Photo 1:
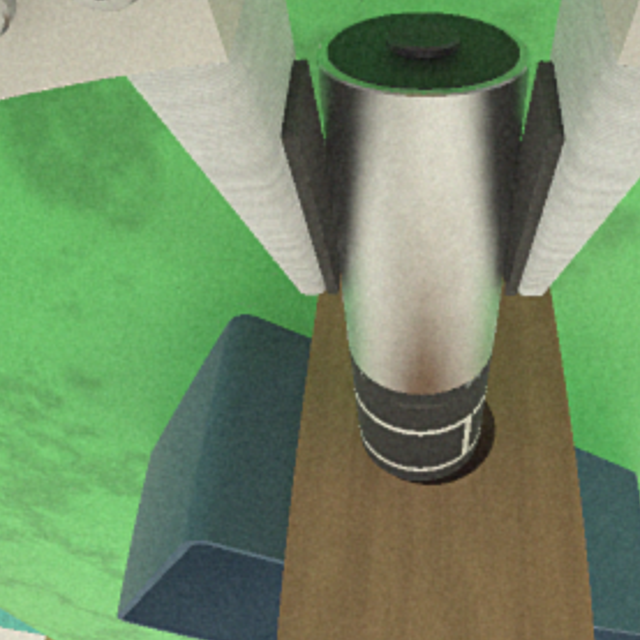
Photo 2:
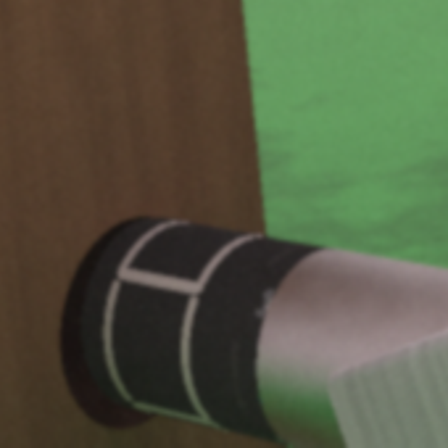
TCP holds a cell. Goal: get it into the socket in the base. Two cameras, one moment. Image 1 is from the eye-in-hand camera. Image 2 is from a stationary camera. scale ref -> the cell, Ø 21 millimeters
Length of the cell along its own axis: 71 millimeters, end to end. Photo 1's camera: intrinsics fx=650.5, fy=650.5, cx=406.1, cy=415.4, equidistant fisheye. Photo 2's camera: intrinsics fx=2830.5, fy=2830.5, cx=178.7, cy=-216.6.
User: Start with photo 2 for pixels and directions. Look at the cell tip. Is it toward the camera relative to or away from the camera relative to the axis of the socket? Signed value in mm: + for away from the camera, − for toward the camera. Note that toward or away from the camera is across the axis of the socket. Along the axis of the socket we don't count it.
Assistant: 1.2

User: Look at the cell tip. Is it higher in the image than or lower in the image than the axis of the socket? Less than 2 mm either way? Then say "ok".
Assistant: ok

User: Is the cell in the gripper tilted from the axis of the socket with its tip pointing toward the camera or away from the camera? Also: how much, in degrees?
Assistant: 0 degrees
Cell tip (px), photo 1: [419, 429]
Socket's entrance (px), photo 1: [429, 426]
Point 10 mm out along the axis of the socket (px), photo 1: [430, 394]
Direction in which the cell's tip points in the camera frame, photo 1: [0.01, 0.55, 0.83]
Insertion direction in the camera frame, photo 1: [0.01, 0.55, 0.84]
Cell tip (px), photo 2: [145, 311]
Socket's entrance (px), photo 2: [134, 322]
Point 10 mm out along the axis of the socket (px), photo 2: [201, 336]
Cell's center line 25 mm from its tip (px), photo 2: [319, 348]
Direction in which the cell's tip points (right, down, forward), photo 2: [-0.74, -0.03, 0.67]
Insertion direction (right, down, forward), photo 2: [-0.74, -0.03, 0.67]
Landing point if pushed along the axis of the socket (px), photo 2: [144, 311]
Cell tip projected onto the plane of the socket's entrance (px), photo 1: [419, 429]

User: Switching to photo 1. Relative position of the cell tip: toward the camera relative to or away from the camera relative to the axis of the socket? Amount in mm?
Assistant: Toward, 0.8 mm

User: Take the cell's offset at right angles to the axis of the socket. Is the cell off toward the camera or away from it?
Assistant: toward
